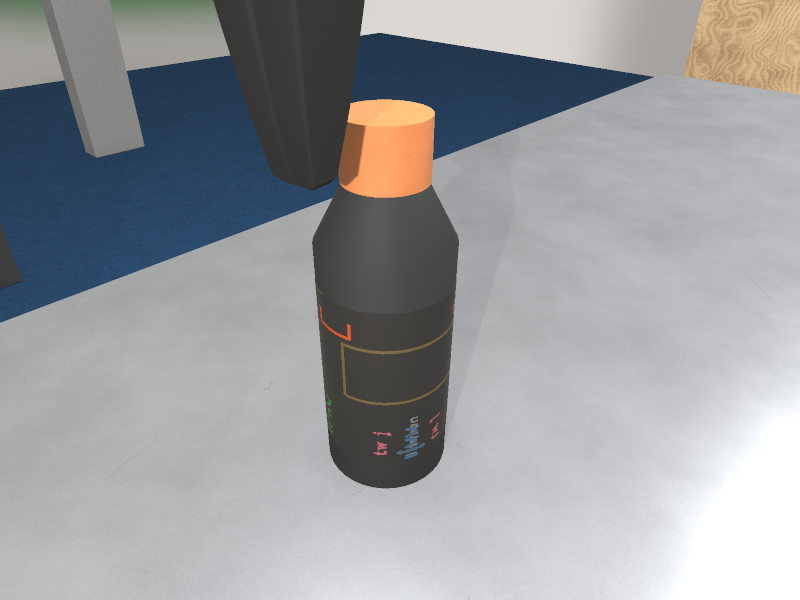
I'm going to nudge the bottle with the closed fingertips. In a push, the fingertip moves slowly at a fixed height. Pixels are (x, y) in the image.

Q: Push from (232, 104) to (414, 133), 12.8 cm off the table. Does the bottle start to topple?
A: Yes.
